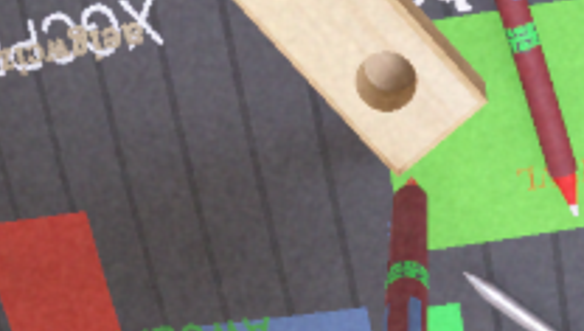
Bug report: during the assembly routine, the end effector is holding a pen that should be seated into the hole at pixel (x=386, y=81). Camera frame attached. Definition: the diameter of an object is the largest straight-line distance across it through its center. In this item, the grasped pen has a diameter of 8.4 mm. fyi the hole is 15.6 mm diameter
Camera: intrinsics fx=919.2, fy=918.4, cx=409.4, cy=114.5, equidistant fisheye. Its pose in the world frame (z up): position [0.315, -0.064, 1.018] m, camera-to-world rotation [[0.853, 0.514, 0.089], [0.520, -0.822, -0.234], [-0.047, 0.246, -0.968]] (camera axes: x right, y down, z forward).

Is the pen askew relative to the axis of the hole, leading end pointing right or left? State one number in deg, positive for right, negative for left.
-2.8

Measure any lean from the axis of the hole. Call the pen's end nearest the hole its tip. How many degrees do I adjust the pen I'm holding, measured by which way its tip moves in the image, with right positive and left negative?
2.8°

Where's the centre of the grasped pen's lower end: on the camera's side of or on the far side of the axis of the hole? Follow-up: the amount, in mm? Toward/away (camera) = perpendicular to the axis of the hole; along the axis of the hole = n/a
far side, 21.9 mm

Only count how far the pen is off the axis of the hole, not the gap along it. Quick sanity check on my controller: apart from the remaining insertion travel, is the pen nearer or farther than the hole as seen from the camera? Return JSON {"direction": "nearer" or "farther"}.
{"direction": "farther"}

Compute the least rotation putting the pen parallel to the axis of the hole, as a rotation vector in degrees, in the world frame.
[-4, -4, 0]

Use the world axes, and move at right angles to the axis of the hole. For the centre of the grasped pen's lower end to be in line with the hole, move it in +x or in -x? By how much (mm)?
-x, 17.9 mm

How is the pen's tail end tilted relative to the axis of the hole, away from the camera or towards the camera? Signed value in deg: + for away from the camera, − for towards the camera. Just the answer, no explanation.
5.0

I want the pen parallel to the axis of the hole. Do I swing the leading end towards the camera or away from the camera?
away

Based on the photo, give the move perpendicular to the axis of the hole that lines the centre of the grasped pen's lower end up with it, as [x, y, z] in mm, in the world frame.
[-17.9, 16.9, 0.0]

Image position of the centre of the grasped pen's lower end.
(411, 177)

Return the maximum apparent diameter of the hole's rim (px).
63 px

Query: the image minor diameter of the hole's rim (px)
61 px

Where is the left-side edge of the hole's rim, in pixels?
(355, 74)

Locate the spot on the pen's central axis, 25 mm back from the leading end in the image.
(410, 221)

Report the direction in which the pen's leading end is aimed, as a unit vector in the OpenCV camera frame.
[0.02, -0.34, 0.94]
